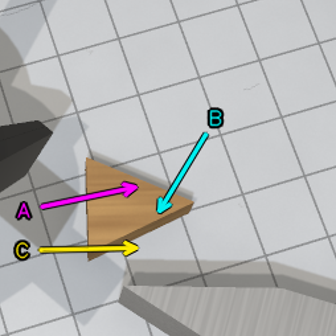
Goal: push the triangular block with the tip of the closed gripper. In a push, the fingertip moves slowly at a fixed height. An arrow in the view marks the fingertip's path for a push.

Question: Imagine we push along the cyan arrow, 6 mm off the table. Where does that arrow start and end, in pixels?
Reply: From (205, 134) to (159, 211)

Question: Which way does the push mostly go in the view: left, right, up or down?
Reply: down

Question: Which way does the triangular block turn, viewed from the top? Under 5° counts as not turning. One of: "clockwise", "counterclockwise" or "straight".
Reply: clockwise
